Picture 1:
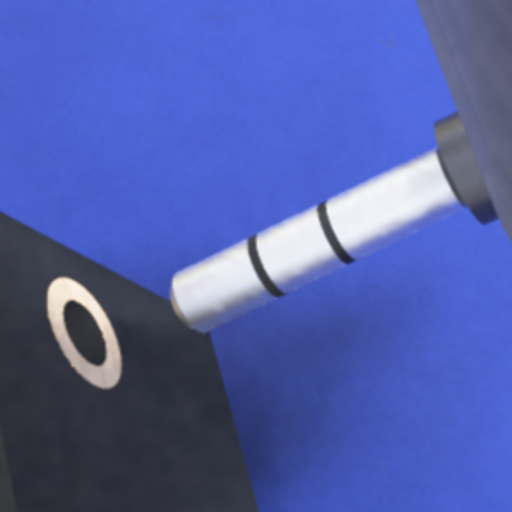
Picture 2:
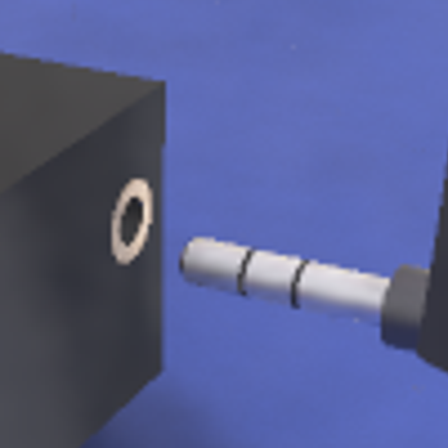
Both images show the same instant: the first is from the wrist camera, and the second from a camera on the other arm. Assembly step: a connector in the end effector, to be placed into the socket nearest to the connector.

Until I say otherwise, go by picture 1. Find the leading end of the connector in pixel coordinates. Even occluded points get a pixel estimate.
[183, 306]
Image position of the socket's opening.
[85, 333]
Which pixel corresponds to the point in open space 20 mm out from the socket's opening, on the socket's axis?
[270, 243]
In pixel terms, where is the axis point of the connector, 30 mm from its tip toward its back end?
[460, 173]
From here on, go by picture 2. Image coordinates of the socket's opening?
[131, 220]
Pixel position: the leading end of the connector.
[186, 259]
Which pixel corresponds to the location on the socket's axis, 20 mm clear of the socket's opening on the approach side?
[266, 250]
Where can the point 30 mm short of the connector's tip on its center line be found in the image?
[396, 305]
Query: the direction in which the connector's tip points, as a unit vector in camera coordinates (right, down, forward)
[-0.89, -0.19, 0.42]
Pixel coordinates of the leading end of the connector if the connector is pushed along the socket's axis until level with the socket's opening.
[131, 246]
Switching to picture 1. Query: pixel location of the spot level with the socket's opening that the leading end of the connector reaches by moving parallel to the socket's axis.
[107, 342]
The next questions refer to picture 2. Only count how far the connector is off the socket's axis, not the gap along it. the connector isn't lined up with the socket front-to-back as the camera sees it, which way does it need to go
forward, toward the camera
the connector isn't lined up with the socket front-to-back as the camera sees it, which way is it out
back, away from the camera
